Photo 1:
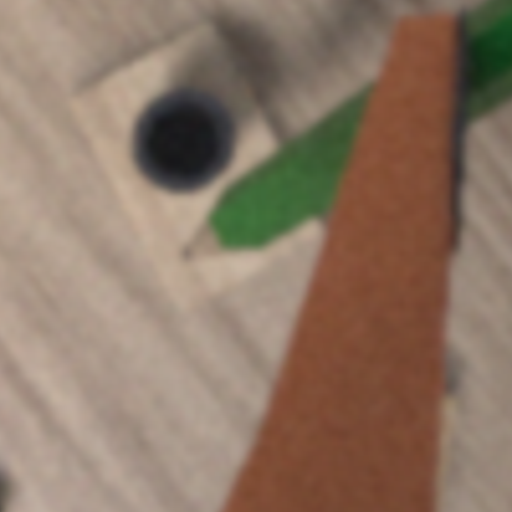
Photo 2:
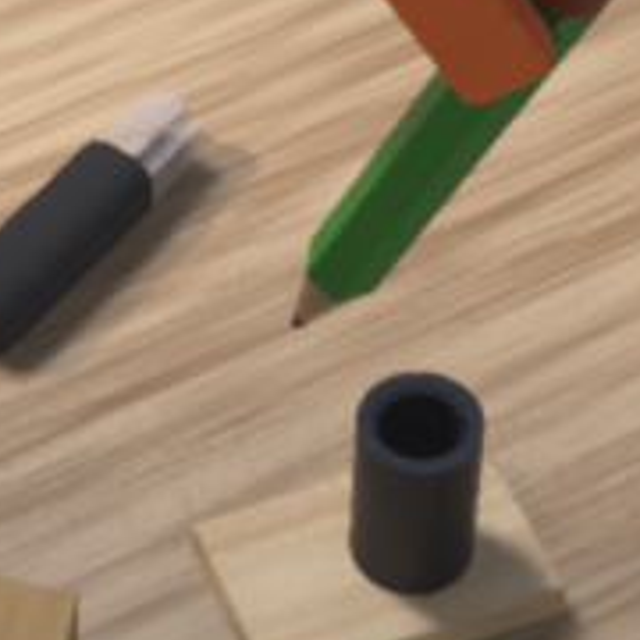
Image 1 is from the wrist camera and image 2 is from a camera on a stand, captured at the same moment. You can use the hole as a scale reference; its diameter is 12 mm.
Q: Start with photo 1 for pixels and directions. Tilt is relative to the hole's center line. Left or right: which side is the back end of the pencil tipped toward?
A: Right
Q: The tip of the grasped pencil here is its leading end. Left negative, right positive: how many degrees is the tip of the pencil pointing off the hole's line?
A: -18.6°
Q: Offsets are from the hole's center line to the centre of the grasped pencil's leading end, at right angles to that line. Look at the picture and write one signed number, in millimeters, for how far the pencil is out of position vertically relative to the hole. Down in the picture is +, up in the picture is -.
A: +18.3 mm
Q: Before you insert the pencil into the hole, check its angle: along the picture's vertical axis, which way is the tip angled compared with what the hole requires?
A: Down
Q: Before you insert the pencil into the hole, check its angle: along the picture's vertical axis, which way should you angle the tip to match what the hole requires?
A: Up
